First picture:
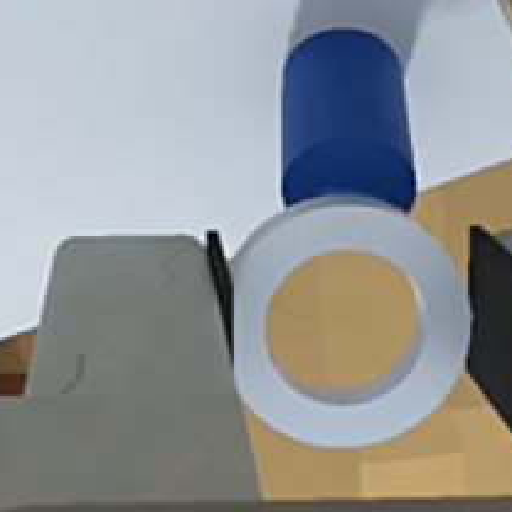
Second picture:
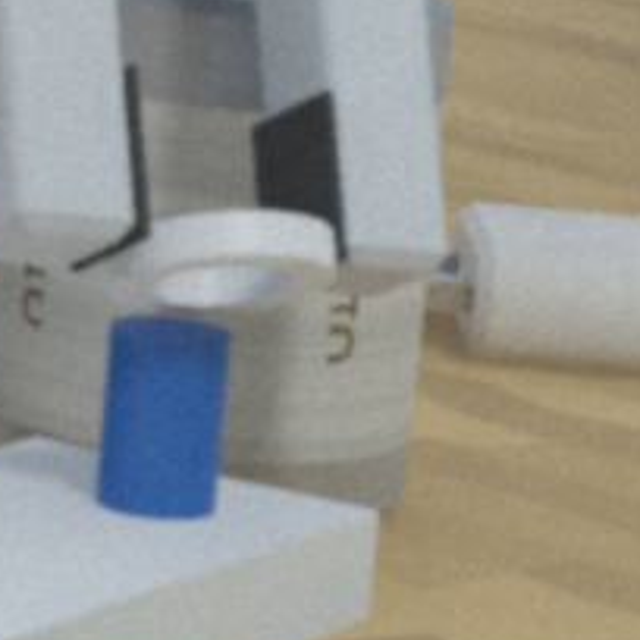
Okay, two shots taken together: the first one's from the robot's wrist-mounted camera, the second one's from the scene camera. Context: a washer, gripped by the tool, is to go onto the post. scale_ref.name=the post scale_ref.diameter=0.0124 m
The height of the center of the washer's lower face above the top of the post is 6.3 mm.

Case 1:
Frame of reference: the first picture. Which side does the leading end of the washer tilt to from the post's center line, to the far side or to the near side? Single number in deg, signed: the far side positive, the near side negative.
25.7

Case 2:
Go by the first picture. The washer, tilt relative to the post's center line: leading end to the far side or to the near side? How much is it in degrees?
25.7 deg to the far side

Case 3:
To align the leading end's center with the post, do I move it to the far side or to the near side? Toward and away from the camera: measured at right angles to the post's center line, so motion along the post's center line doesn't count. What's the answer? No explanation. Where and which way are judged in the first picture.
Near side

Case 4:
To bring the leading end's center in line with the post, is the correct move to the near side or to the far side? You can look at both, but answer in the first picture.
Near side

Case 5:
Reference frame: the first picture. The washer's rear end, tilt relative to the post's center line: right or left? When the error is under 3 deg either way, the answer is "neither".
Right

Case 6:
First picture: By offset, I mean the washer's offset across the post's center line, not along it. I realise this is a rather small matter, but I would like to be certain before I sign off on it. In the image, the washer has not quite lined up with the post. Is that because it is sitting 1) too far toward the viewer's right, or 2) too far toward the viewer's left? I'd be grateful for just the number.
2

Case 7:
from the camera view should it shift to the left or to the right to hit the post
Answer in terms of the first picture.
to the right
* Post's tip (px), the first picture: (348, 190)
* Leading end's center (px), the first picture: (337, 313)
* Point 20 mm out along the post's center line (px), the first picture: (358, 346)
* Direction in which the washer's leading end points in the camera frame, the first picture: [-0.02, -0.19, 0.98]
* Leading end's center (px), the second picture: (223, 286)
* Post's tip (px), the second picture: (171, 328)
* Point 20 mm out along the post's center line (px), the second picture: (188, 130)
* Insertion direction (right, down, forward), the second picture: [-0.11, 0.95, 0.30]
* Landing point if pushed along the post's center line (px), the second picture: (217, 348)
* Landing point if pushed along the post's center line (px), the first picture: (335, 267)
